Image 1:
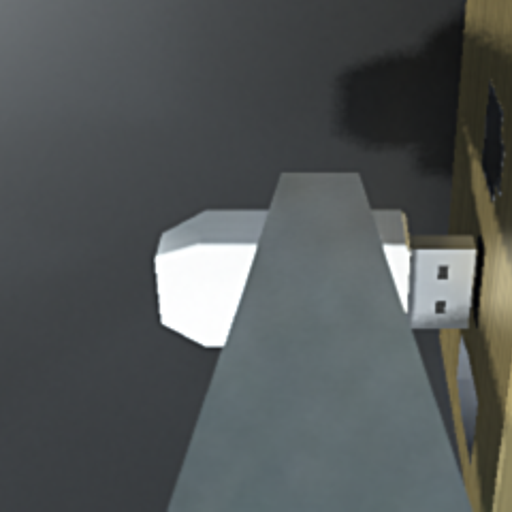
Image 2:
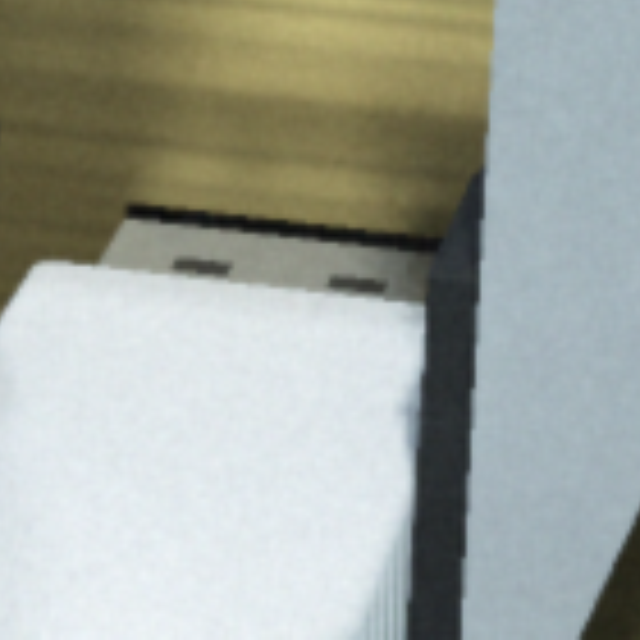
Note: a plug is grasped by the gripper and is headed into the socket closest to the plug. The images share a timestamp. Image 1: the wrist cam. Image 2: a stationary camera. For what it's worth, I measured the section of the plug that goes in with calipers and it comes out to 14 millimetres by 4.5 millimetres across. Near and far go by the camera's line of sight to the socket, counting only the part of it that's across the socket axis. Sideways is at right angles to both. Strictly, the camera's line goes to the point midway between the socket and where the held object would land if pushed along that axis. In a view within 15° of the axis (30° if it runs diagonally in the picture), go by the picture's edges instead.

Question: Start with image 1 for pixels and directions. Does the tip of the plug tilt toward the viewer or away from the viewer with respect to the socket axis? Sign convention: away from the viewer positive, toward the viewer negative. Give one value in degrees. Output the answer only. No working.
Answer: 0

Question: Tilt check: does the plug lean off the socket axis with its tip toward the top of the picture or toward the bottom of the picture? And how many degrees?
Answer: 0°

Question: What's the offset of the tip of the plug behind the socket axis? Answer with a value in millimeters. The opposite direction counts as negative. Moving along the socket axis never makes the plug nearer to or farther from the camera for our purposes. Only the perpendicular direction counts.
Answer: 0.0

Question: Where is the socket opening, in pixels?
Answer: (477, 278)

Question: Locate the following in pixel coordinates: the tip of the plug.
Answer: (470, 278)

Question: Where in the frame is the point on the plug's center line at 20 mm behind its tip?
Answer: (325, 278)

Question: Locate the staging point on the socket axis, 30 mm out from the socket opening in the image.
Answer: (259, 277)

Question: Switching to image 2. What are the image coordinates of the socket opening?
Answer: (301, 280)

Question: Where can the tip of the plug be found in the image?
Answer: (297, 289)

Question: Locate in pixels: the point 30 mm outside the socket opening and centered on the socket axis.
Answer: (142, 596)

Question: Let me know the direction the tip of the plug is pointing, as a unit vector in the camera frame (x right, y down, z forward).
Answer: [0.17, -0.24, 0.95]

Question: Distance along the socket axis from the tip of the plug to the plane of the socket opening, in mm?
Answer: 1.0 mm

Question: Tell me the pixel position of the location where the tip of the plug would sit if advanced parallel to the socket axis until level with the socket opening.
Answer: (301, 280)

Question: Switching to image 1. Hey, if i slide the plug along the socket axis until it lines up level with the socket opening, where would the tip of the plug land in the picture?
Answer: (477, 278)
